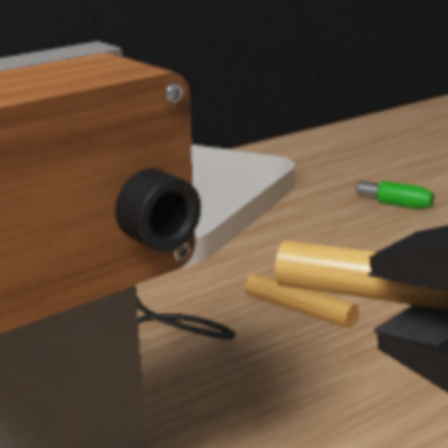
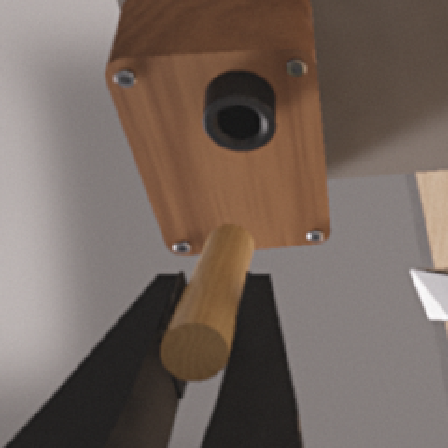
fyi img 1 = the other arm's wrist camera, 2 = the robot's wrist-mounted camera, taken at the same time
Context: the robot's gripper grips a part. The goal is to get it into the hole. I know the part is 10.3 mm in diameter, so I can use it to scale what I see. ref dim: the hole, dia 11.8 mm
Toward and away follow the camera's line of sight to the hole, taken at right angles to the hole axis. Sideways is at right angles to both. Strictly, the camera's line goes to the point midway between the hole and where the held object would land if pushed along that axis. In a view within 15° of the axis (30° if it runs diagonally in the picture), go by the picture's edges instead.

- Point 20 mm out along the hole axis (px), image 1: [220, 238]
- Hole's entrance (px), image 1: [172, 215]
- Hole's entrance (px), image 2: [240, 125]
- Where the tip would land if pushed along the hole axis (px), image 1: [171, 211]
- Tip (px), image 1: [283, 263]
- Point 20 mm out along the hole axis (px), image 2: [238, 176]
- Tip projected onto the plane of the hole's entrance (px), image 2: [235, 125]
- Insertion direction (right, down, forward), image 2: [-0.13, -0.75, 0.65]
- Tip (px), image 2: [230, 245]

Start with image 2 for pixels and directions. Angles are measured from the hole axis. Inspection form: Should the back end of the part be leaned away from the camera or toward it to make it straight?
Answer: The back end should be leaned 29° away from the camera.
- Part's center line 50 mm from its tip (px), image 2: [196, 346]
